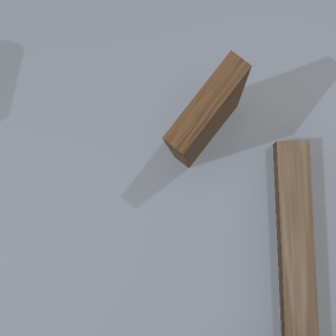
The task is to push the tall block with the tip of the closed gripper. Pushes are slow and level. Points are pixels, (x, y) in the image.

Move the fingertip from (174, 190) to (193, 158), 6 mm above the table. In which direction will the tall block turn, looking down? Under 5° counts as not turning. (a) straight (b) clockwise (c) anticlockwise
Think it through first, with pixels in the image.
In the image, it goes mostly up.
The center of mass is at (206, 119). Projected to the push's height, it's at (206, 130).
The push's line passes through the center of mass.
Pushing up, through the center of mass, slides it with almost no turn.
Answer: a
